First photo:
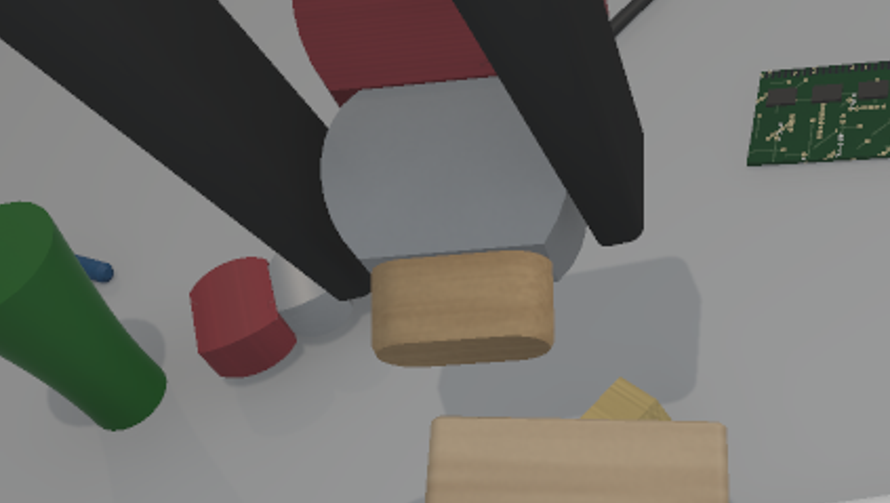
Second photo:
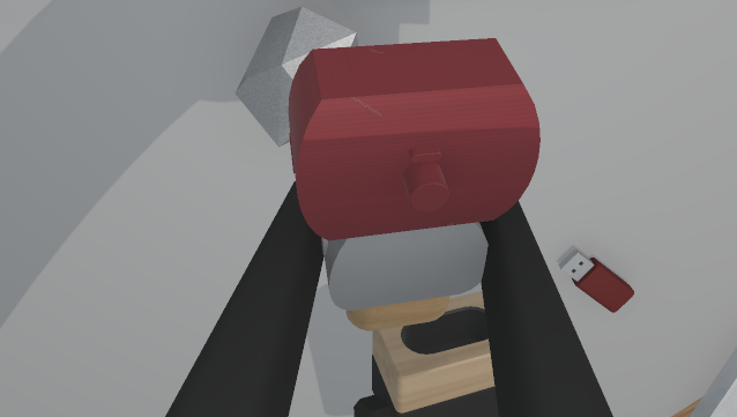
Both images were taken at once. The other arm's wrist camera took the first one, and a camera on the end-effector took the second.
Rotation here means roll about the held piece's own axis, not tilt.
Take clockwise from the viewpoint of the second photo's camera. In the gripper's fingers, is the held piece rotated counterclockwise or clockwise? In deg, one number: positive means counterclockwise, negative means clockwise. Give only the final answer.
14

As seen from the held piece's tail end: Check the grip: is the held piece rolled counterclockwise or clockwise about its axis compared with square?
Counterclockwise

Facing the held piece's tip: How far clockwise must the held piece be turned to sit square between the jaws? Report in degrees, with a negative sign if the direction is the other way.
-14

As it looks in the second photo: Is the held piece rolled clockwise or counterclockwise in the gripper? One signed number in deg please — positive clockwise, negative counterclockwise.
-14
